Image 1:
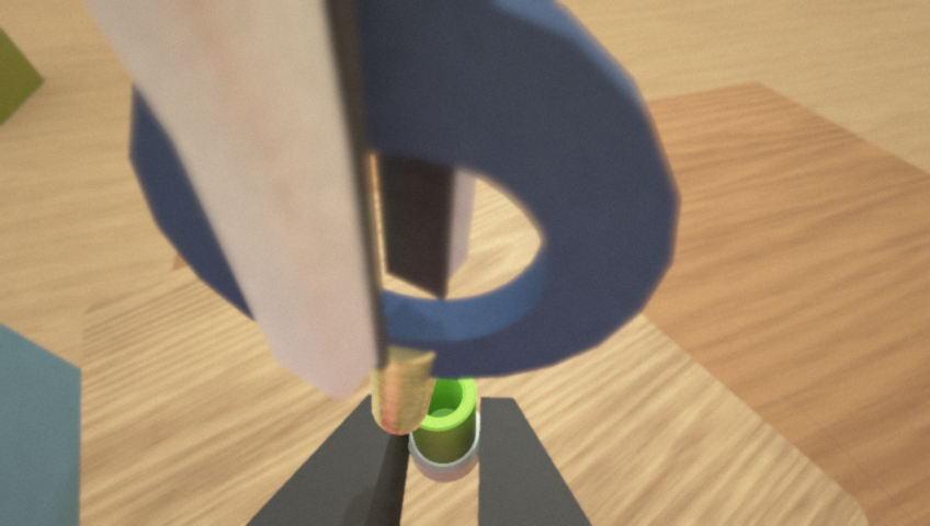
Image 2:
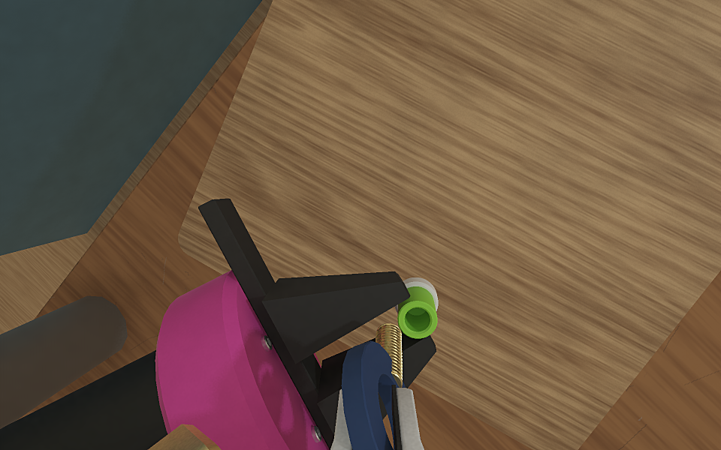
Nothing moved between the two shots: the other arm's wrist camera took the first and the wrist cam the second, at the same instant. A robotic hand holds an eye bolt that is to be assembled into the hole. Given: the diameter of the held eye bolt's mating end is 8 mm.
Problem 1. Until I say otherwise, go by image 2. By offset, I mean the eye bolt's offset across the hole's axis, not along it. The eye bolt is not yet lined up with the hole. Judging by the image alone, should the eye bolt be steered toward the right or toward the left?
Toward the right
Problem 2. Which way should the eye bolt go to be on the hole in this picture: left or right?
right
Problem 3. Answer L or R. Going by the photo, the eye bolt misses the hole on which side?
L
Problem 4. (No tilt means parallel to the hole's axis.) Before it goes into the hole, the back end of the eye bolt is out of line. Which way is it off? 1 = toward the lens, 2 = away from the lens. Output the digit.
2
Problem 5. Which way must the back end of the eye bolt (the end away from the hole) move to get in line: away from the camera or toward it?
Toward it
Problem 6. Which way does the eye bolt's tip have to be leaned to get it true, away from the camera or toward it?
Away
